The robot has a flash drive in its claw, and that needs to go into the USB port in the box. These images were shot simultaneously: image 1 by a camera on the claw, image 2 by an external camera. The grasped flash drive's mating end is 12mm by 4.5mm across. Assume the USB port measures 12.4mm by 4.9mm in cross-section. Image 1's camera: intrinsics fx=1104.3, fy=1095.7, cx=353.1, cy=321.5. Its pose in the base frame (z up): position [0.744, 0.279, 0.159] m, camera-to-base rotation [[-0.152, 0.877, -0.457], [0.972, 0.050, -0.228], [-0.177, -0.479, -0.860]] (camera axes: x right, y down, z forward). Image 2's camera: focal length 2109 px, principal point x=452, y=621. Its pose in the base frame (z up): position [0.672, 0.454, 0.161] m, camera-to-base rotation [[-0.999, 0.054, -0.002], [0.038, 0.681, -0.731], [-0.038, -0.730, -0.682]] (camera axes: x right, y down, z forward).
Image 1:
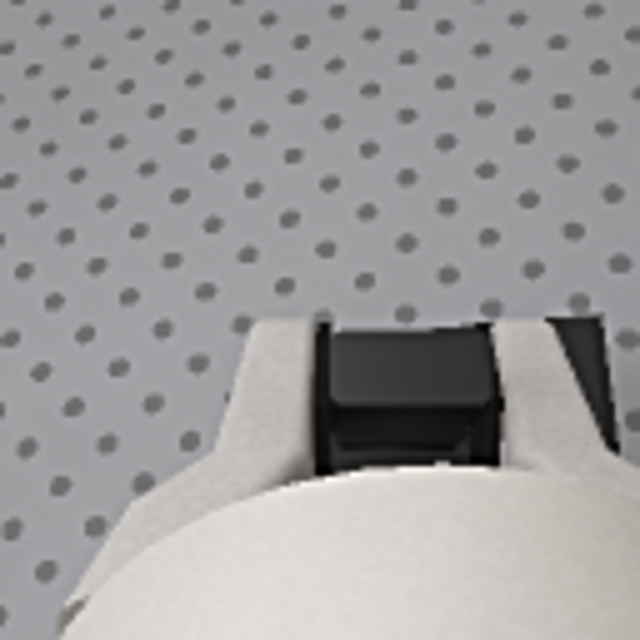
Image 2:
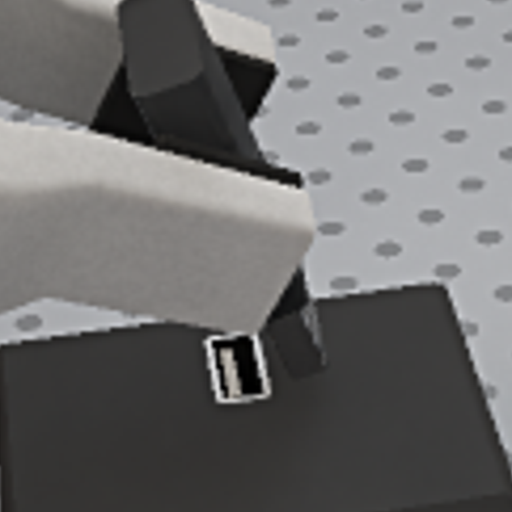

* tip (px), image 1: x=394, y=437
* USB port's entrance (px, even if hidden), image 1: x=388, y=499
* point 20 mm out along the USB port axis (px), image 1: x=364, y=445
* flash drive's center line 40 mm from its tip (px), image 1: x=407, y=380
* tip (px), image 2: x=302, y=340
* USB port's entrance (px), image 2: x=237, y=367
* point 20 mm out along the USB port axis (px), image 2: x=218, y=223
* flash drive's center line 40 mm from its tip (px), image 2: x=182, y=87
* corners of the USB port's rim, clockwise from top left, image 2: x=211, y=340, x=251, y=334, x=264, y=394, x=223, y=400
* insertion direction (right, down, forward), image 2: [0.04, 0.73, 0.68]
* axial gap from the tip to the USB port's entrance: 3.5 mm
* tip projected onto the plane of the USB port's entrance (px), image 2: x=305, y=364
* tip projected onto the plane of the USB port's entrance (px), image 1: x=397, y=446
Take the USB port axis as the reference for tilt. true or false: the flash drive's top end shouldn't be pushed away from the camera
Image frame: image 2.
false
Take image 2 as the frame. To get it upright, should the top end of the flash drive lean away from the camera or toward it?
away
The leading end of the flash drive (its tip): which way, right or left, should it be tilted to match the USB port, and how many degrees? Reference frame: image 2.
Left, 14°
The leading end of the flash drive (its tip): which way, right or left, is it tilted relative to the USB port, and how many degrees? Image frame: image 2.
Right, 14°
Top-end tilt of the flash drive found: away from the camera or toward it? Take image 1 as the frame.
The top end is tilted 17° toward the camera.
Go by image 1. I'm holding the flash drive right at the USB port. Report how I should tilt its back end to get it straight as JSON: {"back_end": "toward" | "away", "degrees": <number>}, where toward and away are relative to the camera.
{"back_end": "away", "degrees": 17}
